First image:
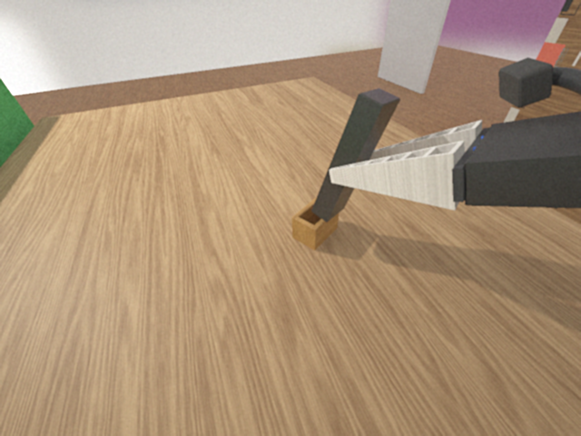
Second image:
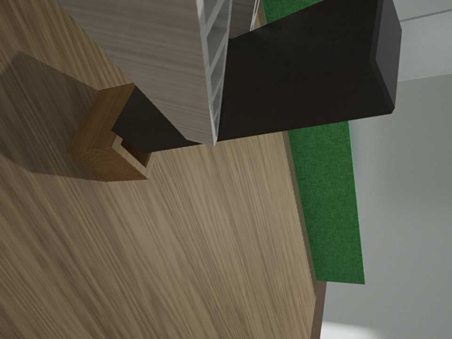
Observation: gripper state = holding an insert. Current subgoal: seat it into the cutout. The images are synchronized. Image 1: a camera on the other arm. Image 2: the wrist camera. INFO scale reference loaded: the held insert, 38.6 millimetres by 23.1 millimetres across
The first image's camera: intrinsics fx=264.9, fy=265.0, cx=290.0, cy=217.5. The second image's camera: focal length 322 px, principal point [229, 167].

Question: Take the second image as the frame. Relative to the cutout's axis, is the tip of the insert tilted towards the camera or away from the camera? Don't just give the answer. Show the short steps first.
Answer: If it were straight, the insert would be seen about 51° from end-on
It's seen about 36° from end-on
Its tail end leans 51 - 36 = 15° towards the camera, so its tip points away from the camera
Final answer: Away
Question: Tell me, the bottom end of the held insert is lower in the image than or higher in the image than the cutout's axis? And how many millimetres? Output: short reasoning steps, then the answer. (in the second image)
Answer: Tip at [140, 115], cutout at [144, 130]
Gap along the axis ≈ 9.0 mm
Pushed straight in, it lands at [128, 117]
Its miss has a component of 14.9 px up in the image
Scale that way ≈ 1.64 px/mm
Offset = 14.9 / 1.64 = 9.1 mm
Final answer: Higher, 9.1 mm
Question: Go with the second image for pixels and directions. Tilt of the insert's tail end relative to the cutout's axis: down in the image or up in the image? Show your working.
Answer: Tip at [140, 115]
50 mm back along its center line: [199, 98]
If it were straight, that would be at [215, 103]
The difference has a component of 6.7 px up in the image
At about 2.02 px/mm, that's 6.7 / 2.02 = 3.3 mm
Its tail end leans asin(3.3 / 50) = 4° that way, so its tip points down in the image
Final answer: Up
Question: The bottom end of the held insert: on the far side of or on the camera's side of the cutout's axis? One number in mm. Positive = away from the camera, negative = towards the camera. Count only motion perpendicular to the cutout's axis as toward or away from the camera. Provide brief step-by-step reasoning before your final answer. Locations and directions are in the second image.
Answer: The second image: tip at [140, 115], cutout at [144, 130]
The first image: tip at [327, 210], cutout at [316, 212]
Let g be the gap along the axis, d the offset away from the second image's camera, and s the offset downward in the second image
s ≈ -9.1 mm
In the second image it looks -0.7 mm out along the axis: 0.78 g + 0.62 d + 0.02 s = -0.7
In the first image it looks 13.7 mm across the axis (right is positive): -0.98 d - 0.17 s = 13.7
Solving: g = 9.2 mm, d = -12.4 mm
Final answer: -12.4
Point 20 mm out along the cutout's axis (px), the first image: [316, 199]
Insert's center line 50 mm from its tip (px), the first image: [343, 177]
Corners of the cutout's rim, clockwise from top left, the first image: [298, 216], [317, 200], [333, 207], [314, 224]
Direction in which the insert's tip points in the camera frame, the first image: [-0.23, 0.69, 0.68]
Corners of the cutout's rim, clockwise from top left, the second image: [142, 94], [162, 118], [145, 166], [121, 144]
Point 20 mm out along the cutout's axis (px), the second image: [170, 127]
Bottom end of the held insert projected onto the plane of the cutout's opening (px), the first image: [327, 216]
